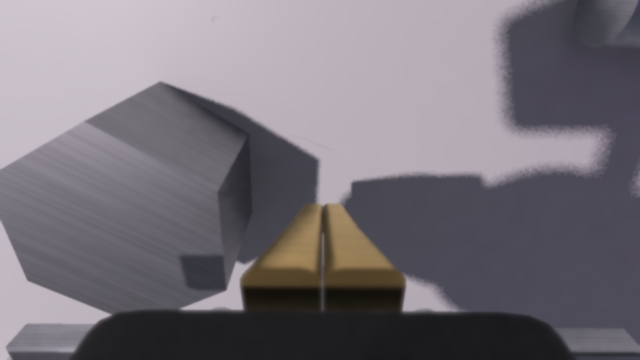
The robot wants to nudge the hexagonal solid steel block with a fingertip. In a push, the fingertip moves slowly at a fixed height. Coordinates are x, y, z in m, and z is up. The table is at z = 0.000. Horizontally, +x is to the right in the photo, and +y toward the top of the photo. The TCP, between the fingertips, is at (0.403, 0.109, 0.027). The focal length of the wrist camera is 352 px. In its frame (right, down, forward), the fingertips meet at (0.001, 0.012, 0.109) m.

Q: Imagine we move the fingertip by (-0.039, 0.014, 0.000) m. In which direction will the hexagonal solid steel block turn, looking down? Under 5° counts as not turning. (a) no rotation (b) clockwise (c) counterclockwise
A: c

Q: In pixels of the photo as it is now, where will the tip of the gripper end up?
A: (191, 179)

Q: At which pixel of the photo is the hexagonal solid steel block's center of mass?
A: (149, 199)
